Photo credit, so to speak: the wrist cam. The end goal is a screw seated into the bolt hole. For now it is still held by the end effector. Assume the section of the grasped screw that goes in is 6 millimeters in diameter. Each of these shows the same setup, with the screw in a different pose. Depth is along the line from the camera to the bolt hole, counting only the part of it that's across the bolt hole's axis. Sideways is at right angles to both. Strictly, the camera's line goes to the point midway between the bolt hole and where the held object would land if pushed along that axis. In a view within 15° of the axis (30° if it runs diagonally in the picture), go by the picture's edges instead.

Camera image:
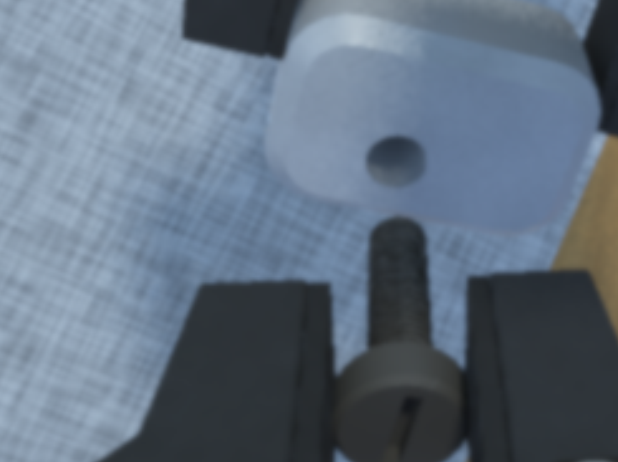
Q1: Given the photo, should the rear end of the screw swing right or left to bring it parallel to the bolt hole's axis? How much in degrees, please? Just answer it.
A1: 0°
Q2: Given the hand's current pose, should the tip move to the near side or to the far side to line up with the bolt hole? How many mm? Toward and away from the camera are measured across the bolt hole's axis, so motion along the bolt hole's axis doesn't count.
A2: near side, 0.2 mm
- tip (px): [397, 238]

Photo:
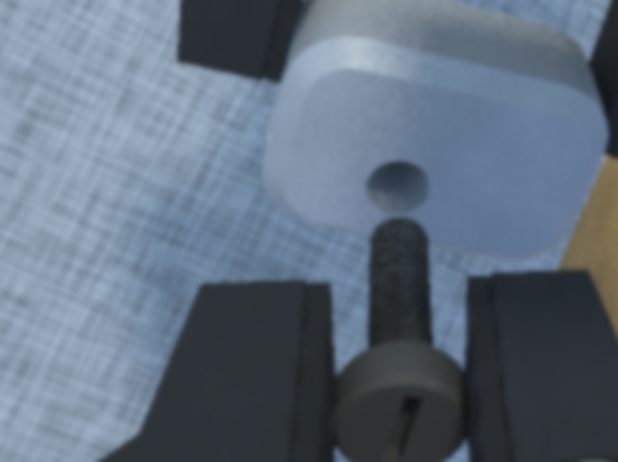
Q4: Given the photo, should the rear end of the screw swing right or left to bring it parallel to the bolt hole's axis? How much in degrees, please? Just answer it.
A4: 0°
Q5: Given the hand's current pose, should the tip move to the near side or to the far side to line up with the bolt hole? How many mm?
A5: 0.0 mm
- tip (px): [399, 239]

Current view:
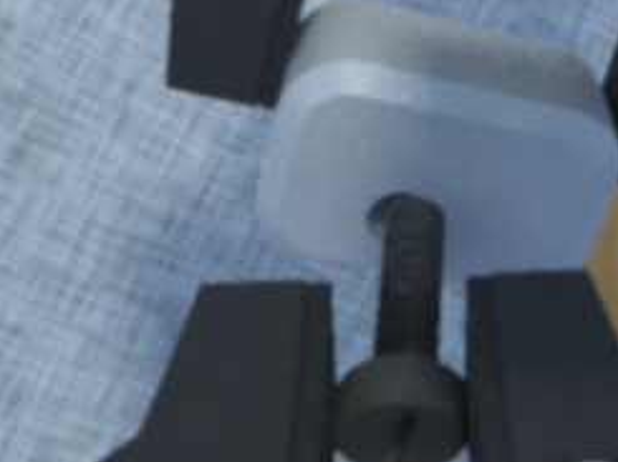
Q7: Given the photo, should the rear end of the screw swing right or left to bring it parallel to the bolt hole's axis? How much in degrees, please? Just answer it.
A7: right, 4°
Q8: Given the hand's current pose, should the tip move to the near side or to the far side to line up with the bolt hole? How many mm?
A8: far side, 1.5 mm
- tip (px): [416, 216]

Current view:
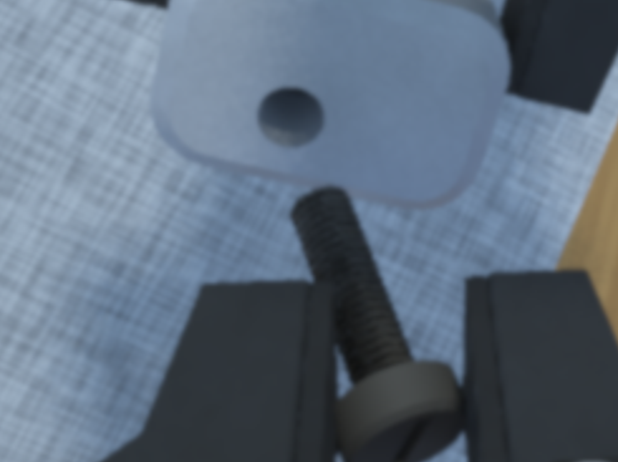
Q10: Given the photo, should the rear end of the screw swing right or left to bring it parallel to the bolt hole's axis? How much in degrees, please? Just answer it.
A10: left, 23°
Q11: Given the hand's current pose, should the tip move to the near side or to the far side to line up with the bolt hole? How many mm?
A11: near side, 3.6 mm
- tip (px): [319, 204]

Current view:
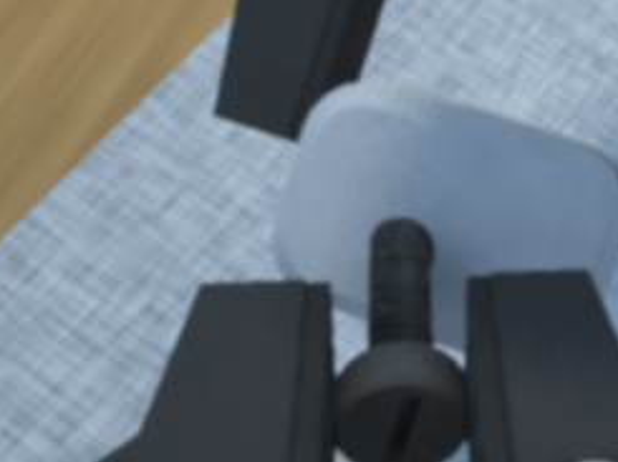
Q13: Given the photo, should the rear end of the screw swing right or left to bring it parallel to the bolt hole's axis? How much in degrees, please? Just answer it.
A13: left, 11°
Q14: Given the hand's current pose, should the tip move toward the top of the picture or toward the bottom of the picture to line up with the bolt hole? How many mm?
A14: down, 1.4 mm
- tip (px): [399, 239]

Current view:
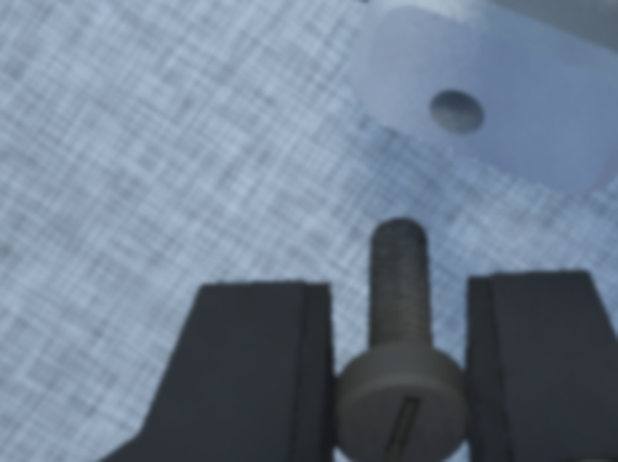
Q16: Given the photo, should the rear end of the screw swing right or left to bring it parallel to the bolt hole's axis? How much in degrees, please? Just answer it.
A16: left, 14°
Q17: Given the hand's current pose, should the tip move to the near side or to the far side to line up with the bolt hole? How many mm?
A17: far side, 4.2 mm
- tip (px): [399, 239]

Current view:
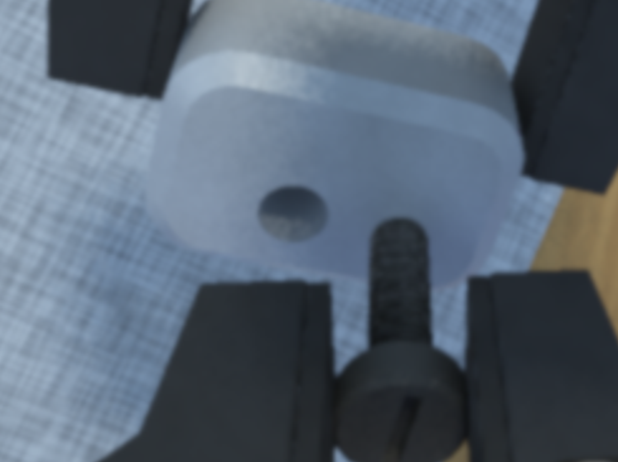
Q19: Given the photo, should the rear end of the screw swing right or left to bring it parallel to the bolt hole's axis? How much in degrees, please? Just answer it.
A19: 0°
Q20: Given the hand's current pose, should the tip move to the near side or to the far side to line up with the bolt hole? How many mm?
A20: near side, 2.0 mm
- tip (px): [399, 239]
